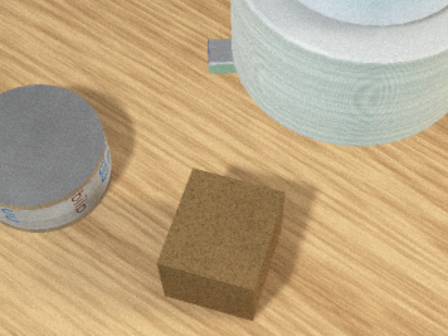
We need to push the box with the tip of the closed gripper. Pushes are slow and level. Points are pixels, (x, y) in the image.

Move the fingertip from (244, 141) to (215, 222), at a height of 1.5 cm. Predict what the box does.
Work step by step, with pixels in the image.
In the image, it goes mostly down.
The center of mass is at (223, 245). Projected to the push's height, it's at (223, 252).
The push's line passes left of the center of mass.
Pushing down, left of the center of mass, turns it counterclockwise.
Answer: It slides, and turns counterclockwise by about 20° (seen from above).
